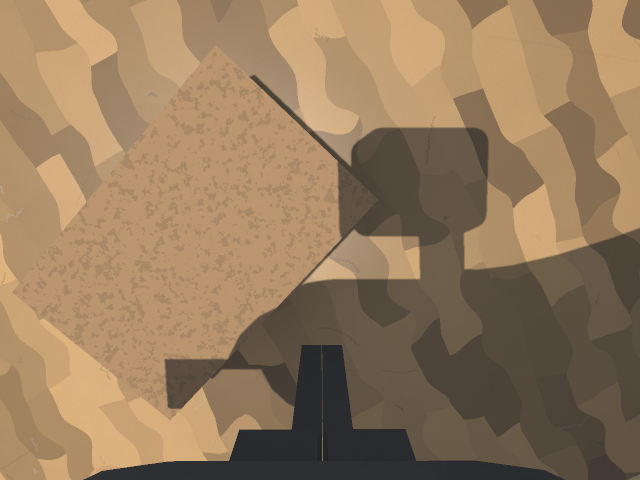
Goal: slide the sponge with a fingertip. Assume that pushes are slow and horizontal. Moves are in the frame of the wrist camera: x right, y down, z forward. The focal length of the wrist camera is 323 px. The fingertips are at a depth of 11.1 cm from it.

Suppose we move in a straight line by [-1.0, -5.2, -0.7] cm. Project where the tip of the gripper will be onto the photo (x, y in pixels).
[290, 204]

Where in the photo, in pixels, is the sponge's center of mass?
[206, 241]

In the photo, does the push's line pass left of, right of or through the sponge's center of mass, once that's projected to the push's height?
Right of it

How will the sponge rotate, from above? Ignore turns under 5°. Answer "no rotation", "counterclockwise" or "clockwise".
counterclockwise
